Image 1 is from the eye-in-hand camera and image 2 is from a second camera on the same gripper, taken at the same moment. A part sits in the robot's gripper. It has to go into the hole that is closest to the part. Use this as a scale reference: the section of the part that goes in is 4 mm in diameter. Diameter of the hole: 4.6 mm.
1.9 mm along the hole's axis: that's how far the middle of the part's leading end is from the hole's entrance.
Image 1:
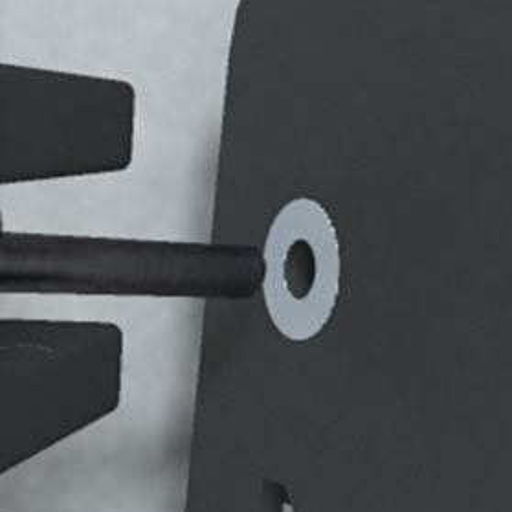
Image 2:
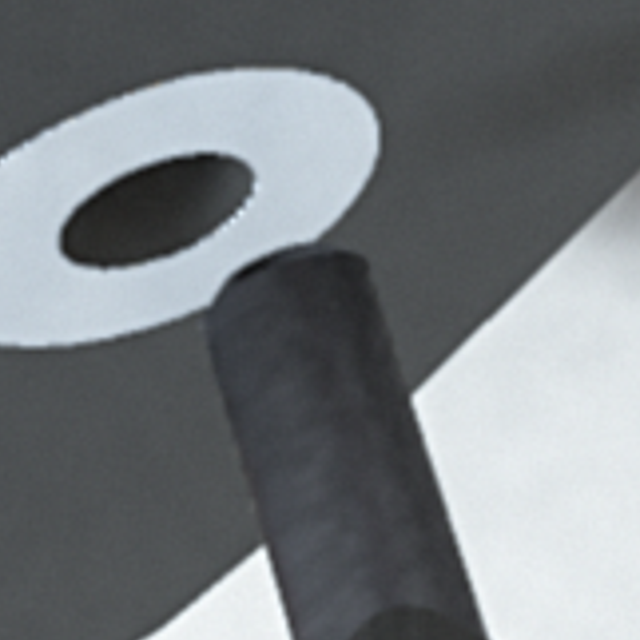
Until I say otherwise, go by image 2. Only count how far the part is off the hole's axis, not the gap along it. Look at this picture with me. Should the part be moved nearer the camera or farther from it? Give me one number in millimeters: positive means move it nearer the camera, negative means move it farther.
+1.4 mm
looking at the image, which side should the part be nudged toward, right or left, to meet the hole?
left
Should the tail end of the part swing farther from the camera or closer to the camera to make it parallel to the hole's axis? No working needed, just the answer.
Closer
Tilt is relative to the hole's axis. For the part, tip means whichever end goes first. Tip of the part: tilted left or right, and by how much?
Right by 2°
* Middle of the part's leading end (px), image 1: [257, 272]
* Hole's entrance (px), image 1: [300, 268]
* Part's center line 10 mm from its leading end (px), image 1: [112, 266]
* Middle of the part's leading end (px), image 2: [278, 271]
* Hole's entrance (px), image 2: [157, 210]
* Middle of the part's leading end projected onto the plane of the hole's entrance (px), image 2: [254, 201]
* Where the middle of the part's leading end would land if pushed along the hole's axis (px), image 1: [282, 271]
